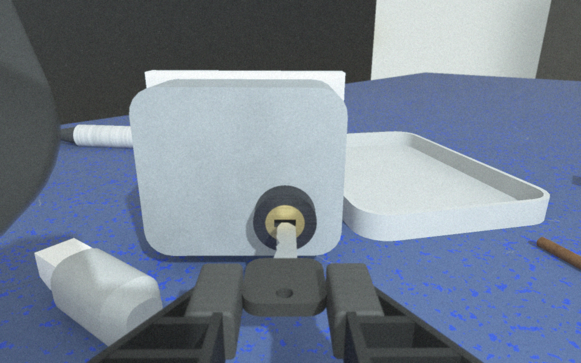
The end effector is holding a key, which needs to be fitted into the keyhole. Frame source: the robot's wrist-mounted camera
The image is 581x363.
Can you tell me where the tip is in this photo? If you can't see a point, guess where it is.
(284, 225)
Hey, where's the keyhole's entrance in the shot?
(285, 223)
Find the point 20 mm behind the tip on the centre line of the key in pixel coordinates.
(284, 257)
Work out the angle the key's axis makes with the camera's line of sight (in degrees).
25.7
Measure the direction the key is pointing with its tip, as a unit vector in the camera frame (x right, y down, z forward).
[-0.01, -0.33, 0.94]
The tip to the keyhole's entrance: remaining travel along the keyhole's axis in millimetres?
2 mm
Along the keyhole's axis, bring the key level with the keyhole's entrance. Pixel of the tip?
(284, 223)
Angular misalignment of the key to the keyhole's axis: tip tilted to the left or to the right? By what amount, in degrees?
0.0°
